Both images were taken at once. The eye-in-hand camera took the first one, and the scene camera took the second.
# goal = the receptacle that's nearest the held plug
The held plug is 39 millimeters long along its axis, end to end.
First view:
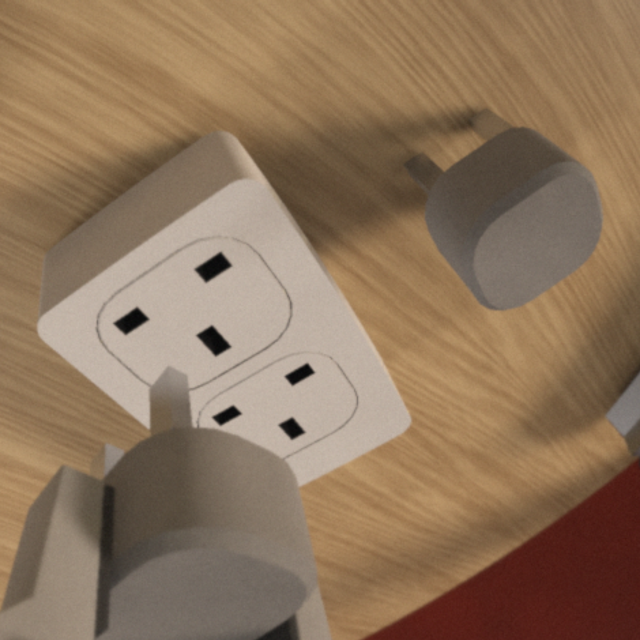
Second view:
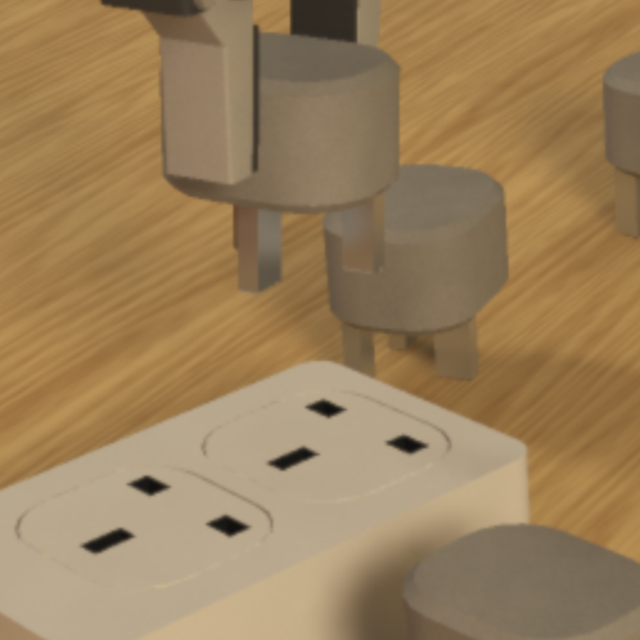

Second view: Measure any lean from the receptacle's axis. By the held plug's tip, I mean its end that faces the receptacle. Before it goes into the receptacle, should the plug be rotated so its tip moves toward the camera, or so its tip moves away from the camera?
It should be rotated so its tip moves away from the camera.
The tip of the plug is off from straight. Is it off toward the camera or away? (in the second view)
toward
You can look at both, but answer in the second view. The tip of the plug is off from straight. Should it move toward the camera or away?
away
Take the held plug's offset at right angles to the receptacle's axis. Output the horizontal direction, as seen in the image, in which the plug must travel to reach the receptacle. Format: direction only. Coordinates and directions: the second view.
right
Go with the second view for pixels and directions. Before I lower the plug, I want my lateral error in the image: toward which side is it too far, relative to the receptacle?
The left.
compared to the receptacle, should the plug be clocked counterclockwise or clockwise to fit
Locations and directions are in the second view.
clockwise
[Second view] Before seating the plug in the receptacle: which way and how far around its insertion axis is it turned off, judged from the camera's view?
counterclockwise 21°
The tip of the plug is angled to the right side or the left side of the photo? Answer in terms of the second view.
It is angled to the left side.
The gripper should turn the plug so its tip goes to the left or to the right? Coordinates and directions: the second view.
So the tip goes to the right.
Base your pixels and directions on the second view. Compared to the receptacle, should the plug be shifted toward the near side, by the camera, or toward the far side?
Toward the near side, 7 mm.
